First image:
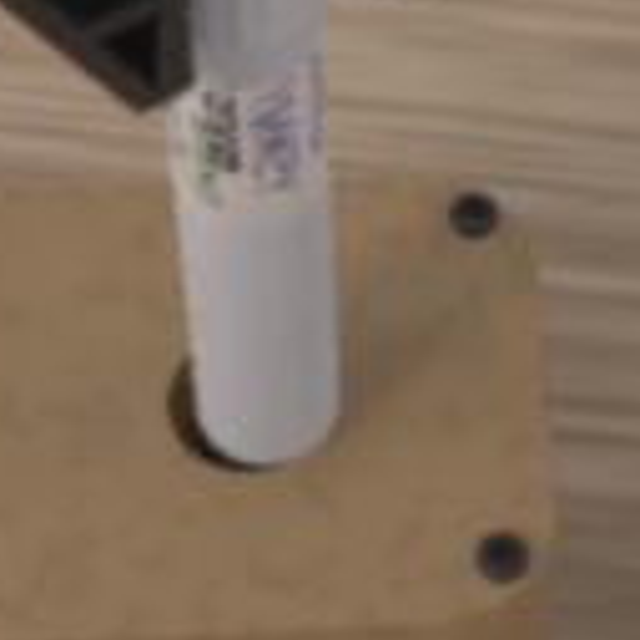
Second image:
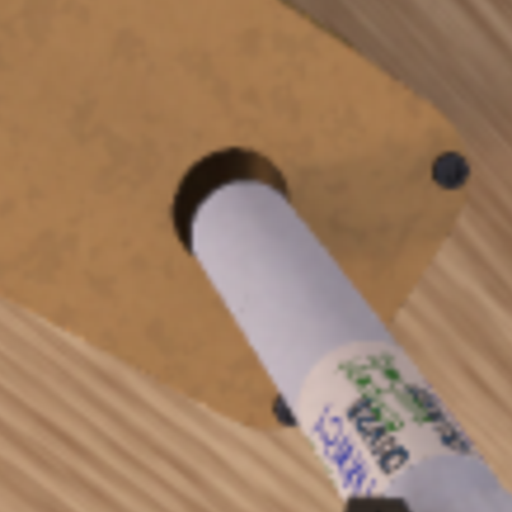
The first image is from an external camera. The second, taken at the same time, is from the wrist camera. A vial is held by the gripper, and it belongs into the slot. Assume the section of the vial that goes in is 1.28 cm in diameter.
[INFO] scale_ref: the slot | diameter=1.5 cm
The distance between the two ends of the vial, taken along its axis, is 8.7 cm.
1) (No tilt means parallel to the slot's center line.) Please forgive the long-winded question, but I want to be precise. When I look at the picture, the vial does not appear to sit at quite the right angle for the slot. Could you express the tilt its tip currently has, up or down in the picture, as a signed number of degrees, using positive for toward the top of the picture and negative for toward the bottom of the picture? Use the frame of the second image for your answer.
+3°
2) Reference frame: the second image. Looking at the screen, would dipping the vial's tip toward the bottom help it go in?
Yes
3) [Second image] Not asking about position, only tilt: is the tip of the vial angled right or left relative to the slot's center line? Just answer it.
right
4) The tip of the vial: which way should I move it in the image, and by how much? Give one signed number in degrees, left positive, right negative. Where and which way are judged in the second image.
2°
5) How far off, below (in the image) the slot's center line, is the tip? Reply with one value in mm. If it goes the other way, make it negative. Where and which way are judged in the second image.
+2.1
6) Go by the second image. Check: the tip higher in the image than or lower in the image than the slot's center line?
lower
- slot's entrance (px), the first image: [248, 401]
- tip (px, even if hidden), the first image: [268, 405]
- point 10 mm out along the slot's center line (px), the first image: [245, 342]
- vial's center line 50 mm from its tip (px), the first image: [247, 118]
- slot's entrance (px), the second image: [231, 208]
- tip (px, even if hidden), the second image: [240, 229]
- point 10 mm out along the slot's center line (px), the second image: [259, 236]
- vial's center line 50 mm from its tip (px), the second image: [383, 435]
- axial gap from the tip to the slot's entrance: 1.5 mm
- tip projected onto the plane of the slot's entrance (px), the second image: [237, 225]
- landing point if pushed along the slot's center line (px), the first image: [268, 413]
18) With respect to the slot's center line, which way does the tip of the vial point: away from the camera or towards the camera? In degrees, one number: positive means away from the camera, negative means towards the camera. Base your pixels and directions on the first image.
+4
